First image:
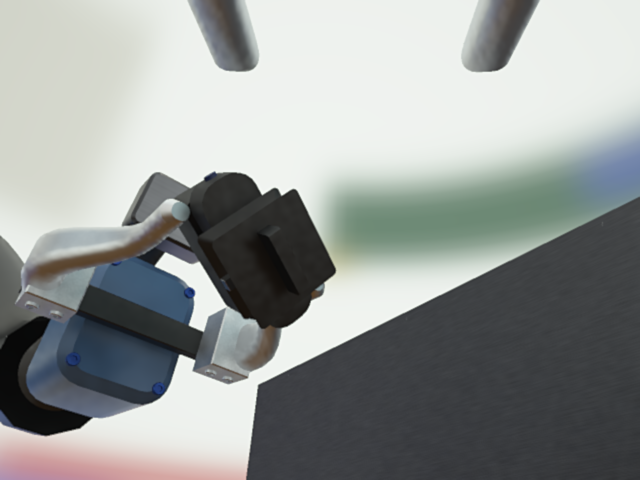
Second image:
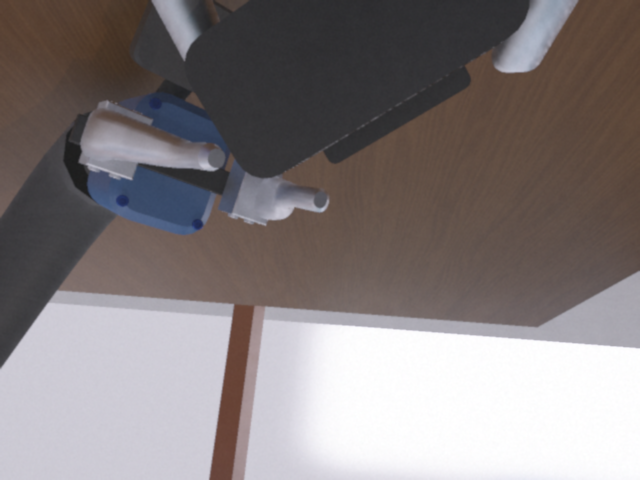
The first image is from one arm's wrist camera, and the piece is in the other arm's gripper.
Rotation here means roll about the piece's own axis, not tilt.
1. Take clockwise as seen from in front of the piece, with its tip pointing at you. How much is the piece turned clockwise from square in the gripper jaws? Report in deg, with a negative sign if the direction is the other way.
31
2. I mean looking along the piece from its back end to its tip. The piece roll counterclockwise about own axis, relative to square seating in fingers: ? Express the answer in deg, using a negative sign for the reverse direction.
31
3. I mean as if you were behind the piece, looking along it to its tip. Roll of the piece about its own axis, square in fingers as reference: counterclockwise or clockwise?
Counterclockwise
